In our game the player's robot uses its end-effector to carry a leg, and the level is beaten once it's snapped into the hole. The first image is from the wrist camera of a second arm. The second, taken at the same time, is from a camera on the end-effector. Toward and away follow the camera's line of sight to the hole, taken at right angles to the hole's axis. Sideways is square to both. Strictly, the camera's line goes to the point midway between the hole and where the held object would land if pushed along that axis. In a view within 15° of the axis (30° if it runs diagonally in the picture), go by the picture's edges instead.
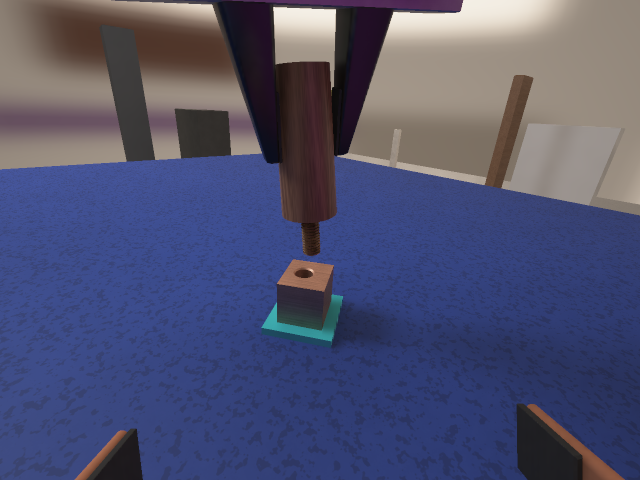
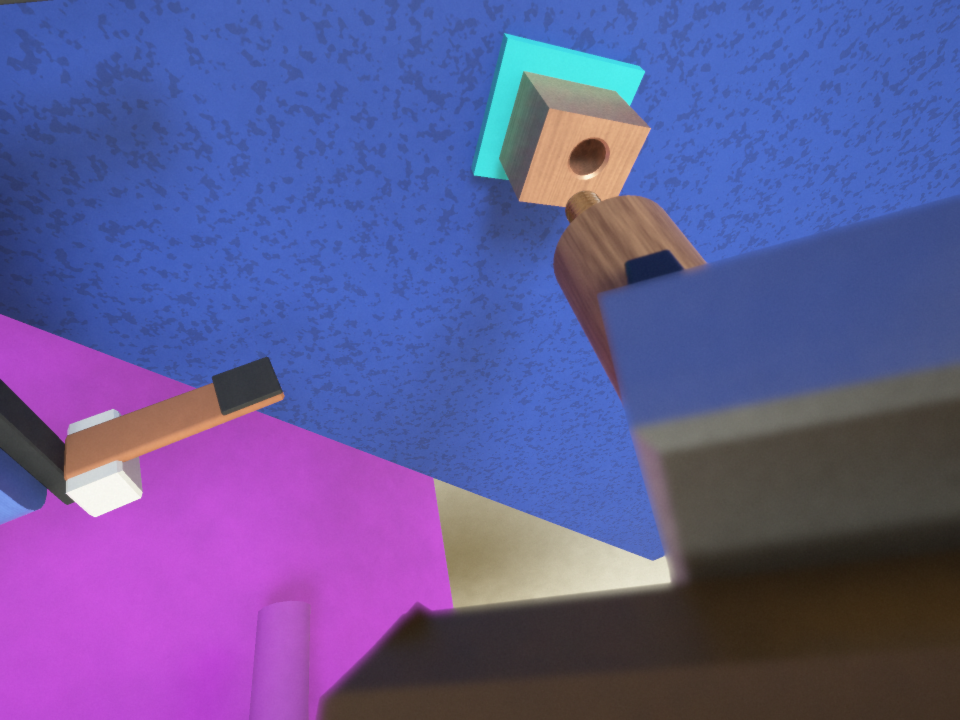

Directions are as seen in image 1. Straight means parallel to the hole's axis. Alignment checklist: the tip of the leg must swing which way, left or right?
left
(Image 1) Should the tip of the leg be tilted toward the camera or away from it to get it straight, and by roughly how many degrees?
Toward the camera, 2°
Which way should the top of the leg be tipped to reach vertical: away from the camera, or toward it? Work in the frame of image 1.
away
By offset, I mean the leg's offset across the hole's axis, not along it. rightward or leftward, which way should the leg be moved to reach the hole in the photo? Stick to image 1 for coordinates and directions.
leftward
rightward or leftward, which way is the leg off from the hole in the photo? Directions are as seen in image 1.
rightward
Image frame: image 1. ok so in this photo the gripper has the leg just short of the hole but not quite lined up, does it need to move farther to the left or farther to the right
farther to the left
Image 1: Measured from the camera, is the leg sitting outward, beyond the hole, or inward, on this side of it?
Inward
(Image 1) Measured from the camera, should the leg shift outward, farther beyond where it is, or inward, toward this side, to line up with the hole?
Outward
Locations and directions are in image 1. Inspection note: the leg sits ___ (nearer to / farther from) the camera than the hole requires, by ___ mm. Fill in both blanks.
Nearer to, 7 mm
